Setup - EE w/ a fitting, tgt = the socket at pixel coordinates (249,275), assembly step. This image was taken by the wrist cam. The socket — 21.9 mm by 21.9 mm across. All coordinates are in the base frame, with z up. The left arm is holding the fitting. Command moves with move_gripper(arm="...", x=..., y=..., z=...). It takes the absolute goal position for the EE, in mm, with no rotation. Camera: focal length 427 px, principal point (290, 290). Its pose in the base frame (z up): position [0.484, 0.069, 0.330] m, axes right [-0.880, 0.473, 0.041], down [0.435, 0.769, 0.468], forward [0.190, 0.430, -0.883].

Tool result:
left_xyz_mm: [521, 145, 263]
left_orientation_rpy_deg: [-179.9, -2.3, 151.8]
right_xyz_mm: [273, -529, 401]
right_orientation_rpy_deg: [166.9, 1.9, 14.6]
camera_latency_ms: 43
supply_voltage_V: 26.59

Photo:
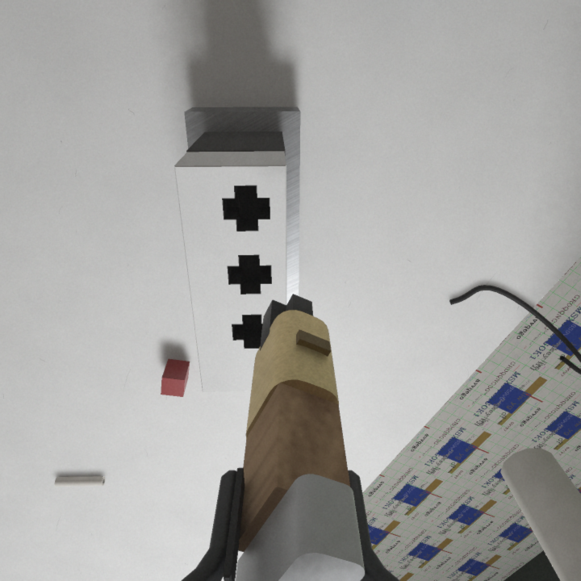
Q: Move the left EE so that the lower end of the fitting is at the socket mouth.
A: move_gripper(arm="left", x=542, y=144, z=207)

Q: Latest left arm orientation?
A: [-179.9, -2.3, 151.8]

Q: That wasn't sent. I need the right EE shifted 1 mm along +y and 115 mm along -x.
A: move_gripper(arm="right", x=158, y=-528, z=401)
